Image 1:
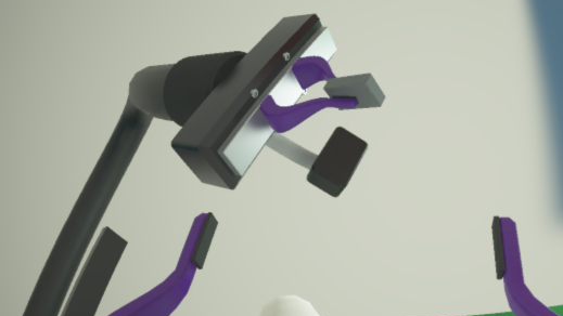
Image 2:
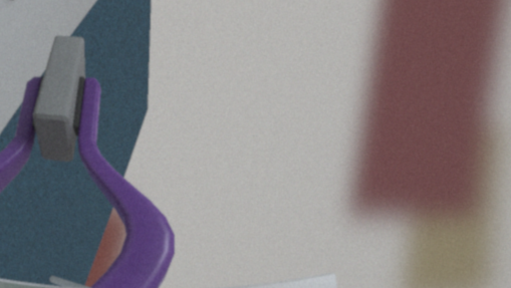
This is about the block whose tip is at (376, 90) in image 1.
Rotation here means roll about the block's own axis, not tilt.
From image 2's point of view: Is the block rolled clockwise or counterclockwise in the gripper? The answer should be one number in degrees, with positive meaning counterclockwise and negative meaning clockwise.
-5.0
